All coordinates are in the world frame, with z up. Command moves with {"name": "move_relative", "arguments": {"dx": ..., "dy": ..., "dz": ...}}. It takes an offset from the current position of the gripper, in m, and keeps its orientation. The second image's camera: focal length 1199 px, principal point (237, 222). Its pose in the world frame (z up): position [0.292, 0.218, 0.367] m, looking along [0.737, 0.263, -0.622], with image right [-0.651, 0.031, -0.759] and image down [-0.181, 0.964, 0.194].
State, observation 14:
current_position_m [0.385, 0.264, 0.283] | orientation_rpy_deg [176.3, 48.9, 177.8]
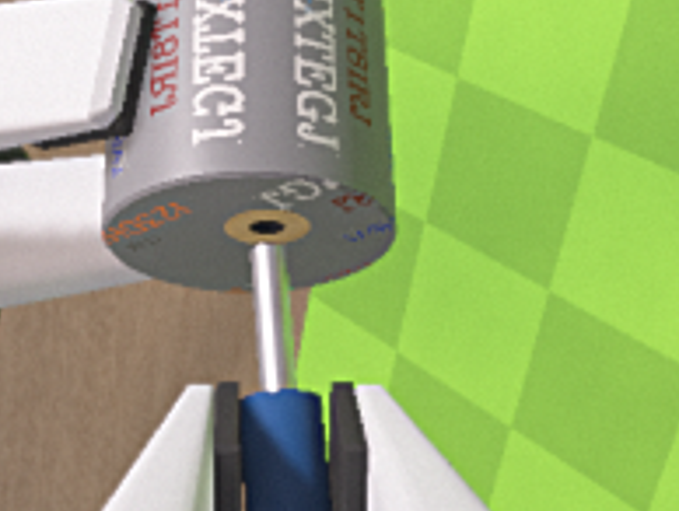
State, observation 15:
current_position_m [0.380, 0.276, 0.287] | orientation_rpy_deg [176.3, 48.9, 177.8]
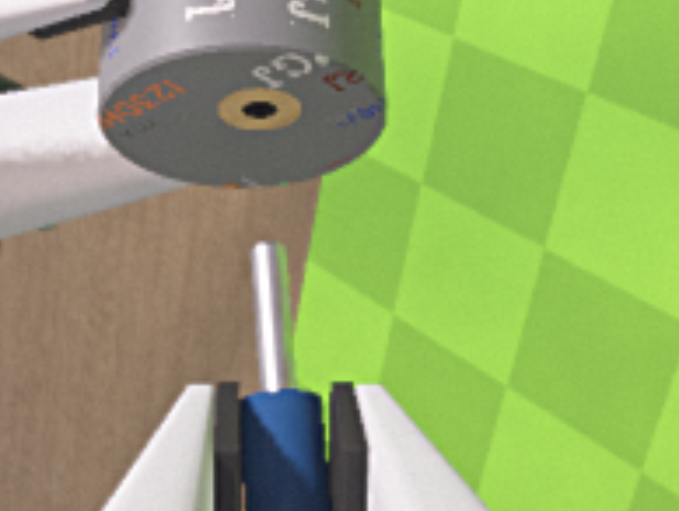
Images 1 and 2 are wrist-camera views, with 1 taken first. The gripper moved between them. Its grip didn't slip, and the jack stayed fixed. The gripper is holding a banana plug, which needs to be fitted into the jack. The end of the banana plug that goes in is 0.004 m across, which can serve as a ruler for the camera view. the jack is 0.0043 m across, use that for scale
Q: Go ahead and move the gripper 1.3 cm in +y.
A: {"name": "move_relative", "arguments": {"dx": 0.000, "dy": 0.013, "dz": 0.000}}

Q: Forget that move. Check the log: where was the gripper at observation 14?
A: [0.385, 0.264, 0.283]

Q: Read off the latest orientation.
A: [176.3, 48.9, 177.8]
